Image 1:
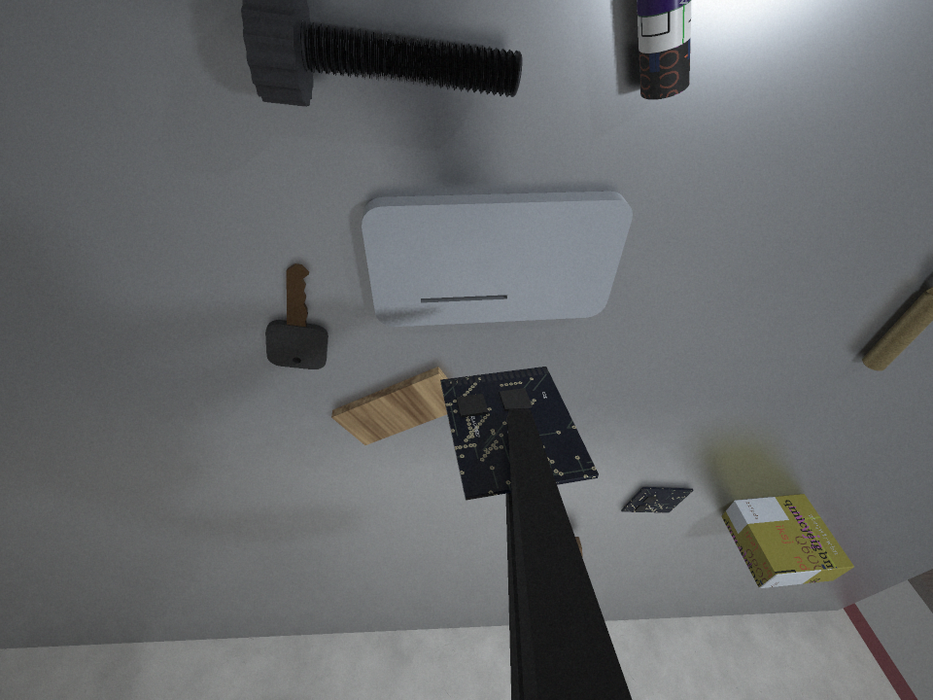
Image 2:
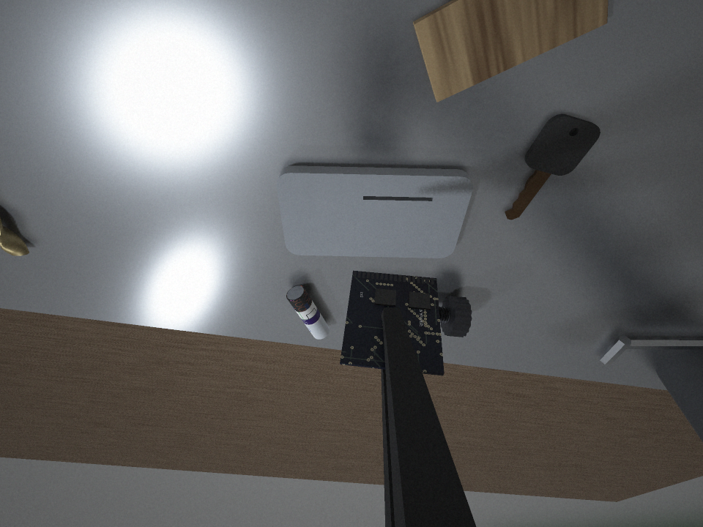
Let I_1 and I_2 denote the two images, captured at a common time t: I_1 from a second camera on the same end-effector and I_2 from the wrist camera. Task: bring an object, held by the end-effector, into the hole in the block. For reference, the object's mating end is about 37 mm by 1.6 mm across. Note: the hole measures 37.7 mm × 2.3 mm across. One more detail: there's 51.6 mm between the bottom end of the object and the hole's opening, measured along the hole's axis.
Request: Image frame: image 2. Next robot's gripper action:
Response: Tilt the object's back end 6° to the right and 2° toward the viewer, pivoting on its leading end. Move the object 6.6 mm to the right and 5.5 mm toward the viewer. Then guide it straight in.
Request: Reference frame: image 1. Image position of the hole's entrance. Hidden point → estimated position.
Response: [464, 298]
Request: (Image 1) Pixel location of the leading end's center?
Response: [494, 374]
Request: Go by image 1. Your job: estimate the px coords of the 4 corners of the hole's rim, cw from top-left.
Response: [420, 298], [507, 294], [507, 299], [420, 302]
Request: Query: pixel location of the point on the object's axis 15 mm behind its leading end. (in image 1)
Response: [505, 406]
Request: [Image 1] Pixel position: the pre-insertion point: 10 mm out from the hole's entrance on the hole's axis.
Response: [466, 313]
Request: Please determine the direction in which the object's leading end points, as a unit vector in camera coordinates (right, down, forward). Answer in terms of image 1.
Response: [-0.19, -0.64, 0.74]
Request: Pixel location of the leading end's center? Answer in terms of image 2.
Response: [394, 275]
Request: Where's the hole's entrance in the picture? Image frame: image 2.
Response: [397, 198]
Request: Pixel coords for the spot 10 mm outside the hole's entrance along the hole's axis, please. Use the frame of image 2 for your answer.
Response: [399, 209]
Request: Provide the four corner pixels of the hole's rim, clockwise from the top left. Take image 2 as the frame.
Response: [363, 196], [433, 197], [432, 201], [363, 199]
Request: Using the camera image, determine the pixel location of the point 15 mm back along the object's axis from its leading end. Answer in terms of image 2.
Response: [393, 302]
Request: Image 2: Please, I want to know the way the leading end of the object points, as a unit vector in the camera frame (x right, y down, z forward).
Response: [0.11, -0.73, 0.67]
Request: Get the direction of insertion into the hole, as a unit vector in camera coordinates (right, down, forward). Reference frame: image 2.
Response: [0.02, -0.70, 0.72]
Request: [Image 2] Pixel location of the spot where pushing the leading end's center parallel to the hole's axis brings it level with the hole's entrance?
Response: [387, 208]
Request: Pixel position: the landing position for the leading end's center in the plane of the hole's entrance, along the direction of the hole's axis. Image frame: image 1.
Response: [477, 285]
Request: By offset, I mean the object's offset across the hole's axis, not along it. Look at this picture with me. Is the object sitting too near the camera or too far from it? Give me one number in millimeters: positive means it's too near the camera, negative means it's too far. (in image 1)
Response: +5.8 mm
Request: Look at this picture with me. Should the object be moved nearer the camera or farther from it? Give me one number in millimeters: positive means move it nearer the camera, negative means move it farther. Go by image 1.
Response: -5.8 mm
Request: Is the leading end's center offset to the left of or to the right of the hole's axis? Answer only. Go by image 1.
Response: Right
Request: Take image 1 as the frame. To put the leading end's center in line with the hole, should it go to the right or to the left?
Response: Left
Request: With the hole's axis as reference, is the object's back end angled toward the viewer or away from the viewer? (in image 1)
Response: Toward
